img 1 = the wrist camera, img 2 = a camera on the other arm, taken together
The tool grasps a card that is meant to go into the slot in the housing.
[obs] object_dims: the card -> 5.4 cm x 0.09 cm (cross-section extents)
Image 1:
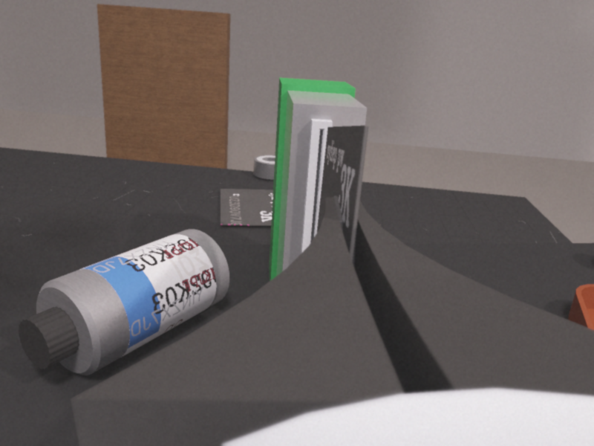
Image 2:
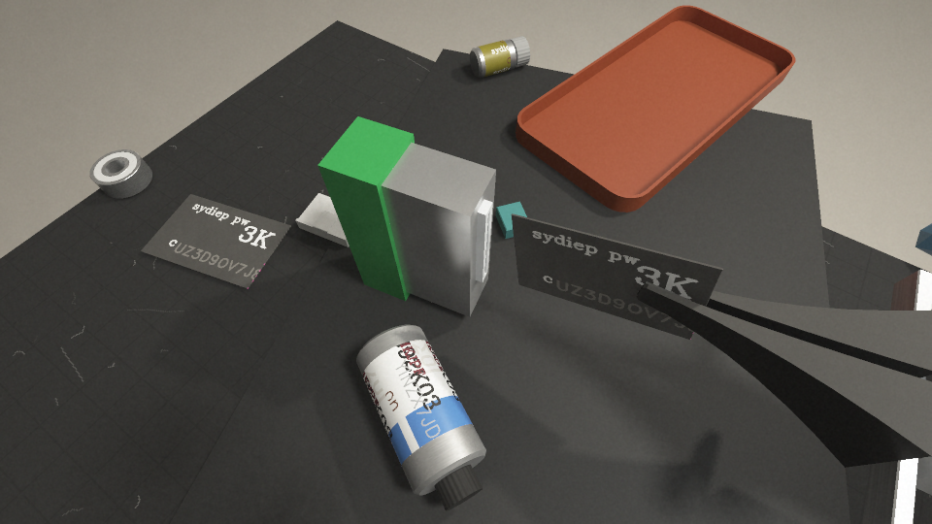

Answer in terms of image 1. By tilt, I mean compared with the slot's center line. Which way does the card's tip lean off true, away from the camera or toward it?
Away
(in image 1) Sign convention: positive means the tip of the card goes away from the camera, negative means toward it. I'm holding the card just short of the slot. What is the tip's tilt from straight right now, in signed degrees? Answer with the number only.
11
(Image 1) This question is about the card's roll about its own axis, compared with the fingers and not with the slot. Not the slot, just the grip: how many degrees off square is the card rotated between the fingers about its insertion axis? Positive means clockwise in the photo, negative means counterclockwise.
5°
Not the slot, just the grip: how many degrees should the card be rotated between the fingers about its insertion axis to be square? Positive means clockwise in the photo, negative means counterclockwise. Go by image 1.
-5°
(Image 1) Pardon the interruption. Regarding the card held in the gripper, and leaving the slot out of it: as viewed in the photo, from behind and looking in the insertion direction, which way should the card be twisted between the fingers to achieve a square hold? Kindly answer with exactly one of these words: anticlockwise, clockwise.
anticlockwise
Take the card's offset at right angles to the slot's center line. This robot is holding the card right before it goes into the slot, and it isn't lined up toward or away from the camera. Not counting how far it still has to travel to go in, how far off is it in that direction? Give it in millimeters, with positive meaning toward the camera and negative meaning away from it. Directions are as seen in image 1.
+3.4 mm
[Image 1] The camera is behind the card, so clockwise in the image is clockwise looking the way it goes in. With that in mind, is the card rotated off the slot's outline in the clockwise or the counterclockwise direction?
It's rotated off in the clockwise direction.
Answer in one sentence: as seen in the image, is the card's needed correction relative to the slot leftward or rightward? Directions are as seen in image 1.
Its needed correction is leftward.
